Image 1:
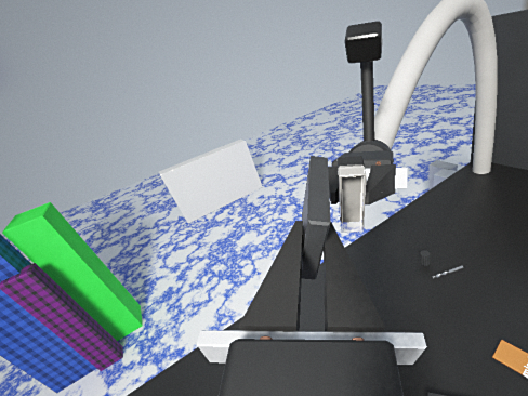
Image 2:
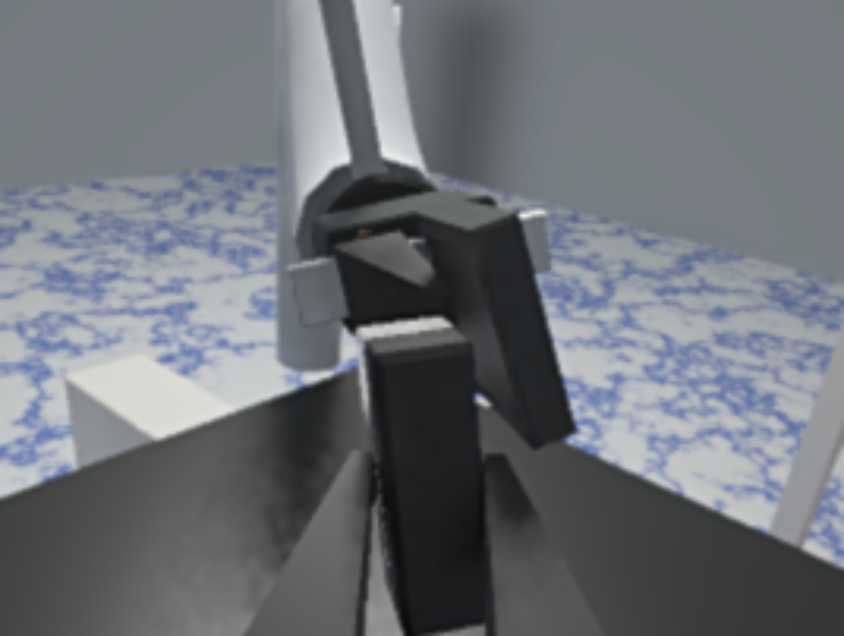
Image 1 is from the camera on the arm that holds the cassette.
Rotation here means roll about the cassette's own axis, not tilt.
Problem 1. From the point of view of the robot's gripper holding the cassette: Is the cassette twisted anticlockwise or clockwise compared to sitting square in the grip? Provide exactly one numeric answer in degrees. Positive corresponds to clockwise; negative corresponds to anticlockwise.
+7
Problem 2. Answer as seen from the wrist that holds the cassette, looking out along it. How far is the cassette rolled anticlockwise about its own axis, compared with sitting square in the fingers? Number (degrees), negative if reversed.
-7
